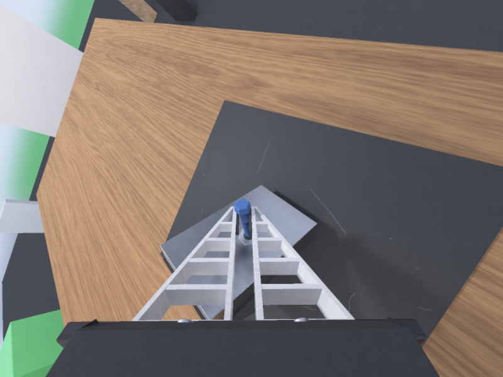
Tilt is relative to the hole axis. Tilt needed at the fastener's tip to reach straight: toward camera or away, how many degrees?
Away, 3°

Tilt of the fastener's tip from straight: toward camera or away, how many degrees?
Toward, 3°

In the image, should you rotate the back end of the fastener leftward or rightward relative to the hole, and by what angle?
Rightward, 10°

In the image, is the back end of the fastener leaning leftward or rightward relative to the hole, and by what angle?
Leftward, 10°

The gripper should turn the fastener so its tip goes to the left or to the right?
So the tip goes to the left.
